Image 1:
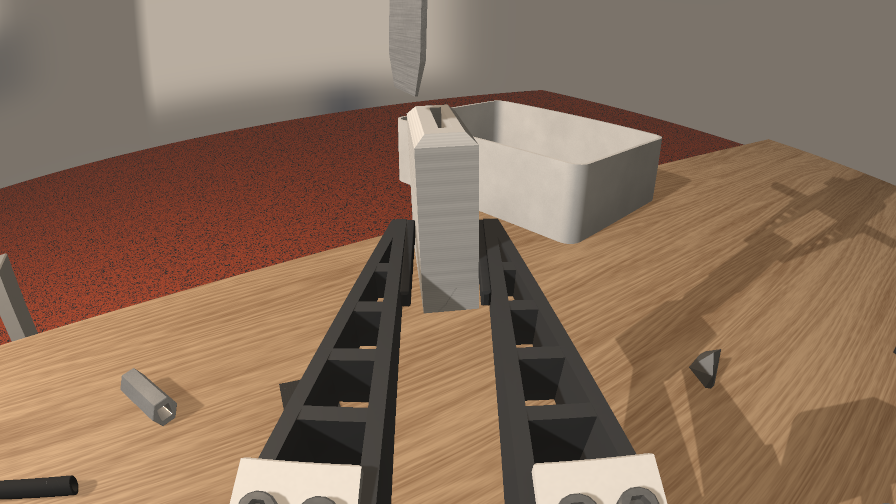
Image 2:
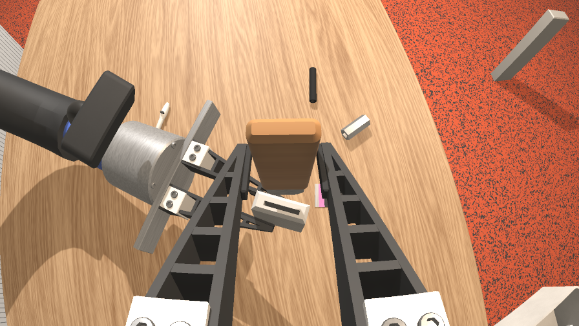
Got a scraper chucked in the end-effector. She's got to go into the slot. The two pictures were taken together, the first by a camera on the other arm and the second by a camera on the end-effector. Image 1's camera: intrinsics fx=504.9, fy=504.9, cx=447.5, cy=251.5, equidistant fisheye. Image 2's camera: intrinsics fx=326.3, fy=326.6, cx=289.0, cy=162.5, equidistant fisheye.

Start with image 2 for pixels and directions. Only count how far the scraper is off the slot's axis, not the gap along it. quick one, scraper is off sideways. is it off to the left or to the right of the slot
to the right
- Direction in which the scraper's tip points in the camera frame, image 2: [-0.01, 0.29, 0.96]

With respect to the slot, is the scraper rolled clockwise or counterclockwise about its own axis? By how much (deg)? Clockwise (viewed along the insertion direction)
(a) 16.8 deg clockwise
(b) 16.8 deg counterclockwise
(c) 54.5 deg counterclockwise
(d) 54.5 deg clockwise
b

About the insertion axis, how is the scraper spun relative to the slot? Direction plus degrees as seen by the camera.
CCW 16.8°
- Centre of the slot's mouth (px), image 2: (281, 207)
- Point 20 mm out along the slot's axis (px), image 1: (436, 28)
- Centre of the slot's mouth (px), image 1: (439, 116)

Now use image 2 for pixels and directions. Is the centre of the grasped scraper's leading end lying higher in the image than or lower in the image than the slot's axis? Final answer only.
Higher

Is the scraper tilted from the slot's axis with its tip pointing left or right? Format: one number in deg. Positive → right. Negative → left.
+1.5

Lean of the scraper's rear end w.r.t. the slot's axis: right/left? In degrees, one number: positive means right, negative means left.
-1.5
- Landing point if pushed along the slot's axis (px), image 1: (406, 118)
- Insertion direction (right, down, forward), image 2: [-0.03, 0.34, 0.94]
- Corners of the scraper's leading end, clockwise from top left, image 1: (394, 86), (396, 86), (417, 96), (414, 96)
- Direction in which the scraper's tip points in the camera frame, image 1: [-0.03, 0.89, 0.46]
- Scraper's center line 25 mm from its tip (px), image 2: (285, 184)
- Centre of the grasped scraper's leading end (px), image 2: (285, 194)

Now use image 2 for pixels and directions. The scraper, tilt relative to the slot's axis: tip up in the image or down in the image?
Up

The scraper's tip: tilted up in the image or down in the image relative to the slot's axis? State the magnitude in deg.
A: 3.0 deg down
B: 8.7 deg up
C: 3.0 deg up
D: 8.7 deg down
C
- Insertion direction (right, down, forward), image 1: [0.03, 0.89, 0.46]
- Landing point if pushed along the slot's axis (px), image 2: (285, 196)
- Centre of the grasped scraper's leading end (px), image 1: (405, 91)
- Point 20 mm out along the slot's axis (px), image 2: (281, 200)

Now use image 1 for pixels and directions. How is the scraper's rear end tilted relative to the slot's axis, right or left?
Right

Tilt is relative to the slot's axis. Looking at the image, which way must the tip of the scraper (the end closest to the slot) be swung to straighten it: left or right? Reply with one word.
right
